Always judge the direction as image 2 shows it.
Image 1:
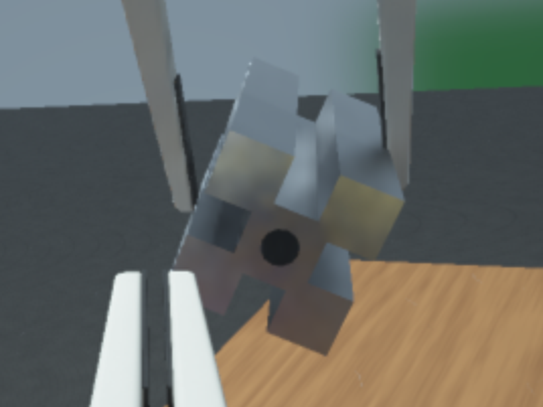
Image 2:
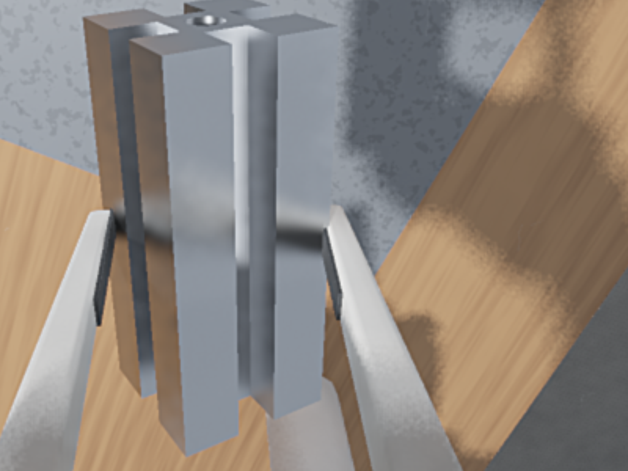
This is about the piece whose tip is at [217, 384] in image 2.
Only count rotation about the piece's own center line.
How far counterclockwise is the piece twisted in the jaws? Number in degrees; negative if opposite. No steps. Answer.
29
